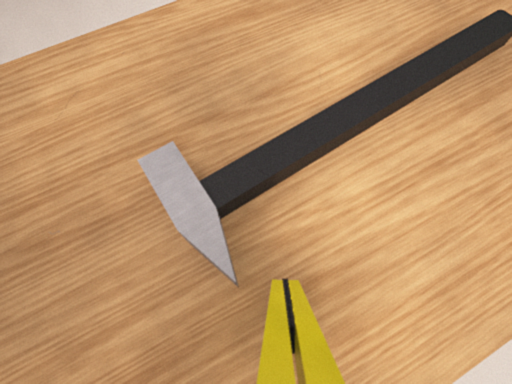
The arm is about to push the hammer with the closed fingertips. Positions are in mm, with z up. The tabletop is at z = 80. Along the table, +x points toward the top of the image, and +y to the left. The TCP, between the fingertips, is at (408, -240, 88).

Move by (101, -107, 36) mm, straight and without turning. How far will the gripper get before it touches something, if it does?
All the way
